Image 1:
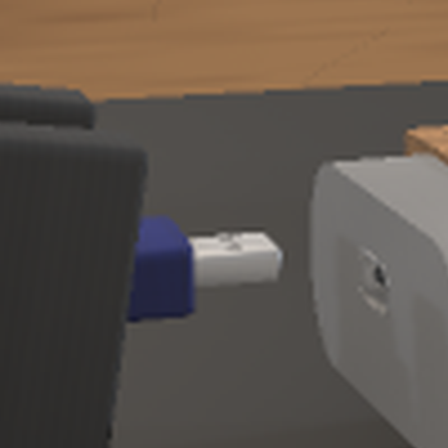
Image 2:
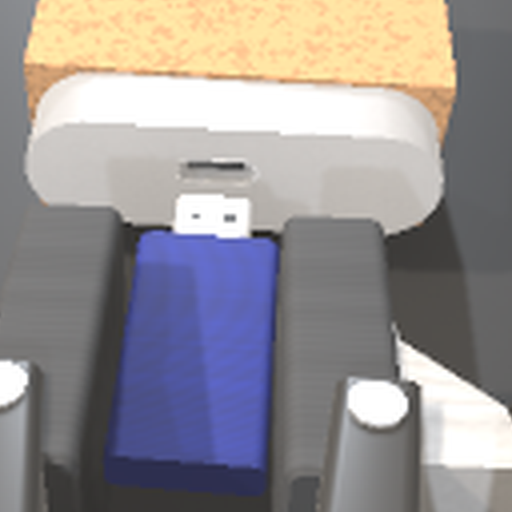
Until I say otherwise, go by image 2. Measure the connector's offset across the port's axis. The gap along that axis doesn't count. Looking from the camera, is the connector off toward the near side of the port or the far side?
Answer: Near side

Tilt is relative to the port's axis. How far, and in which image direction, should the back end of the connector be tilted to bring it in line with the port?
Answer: 2° to the right

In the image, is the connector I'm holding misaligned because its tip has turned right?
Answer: Yes

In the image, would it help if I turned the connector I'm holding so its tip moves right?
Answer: No
